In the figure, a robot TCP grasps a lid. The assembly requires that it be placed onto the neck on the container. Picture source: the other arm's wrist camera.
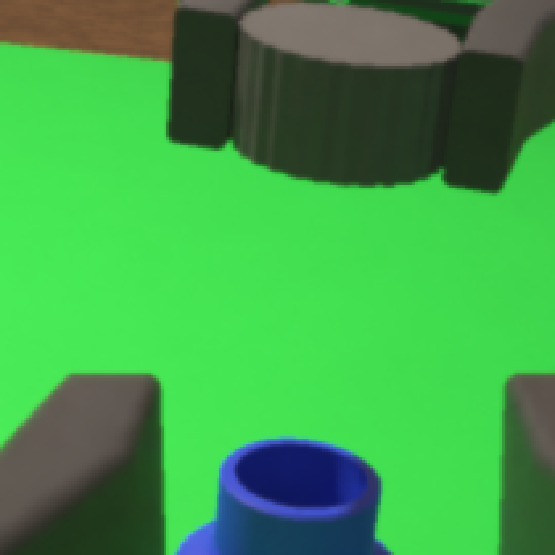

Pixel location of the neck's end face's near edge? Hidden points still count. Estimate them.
(296, 514)

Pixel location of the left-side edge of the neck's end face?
(223, 466)

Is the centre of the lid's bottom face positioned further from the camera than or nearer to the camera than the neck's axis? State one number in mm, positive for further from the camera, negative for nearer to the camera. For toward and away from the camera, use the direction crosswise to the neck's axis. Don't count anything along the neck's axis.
0.0

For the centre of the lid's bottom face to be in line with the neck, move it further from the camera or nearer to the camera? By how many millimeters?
0.0 mm

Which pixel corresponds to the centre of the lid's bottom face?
(337, 149)

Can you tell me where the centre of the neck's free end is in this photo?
(301, 475)

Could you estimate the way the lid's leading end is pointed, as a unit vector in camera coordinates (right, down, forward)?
[-0.11, 0.87, 0.48]

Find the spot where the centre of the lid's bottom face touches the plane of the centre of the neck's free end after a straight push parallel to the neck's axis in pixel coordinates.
(300, 475)

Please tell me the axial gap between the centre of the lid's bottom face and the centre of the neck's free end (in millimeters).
58.1

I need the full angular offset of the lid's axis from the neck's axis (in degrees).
0
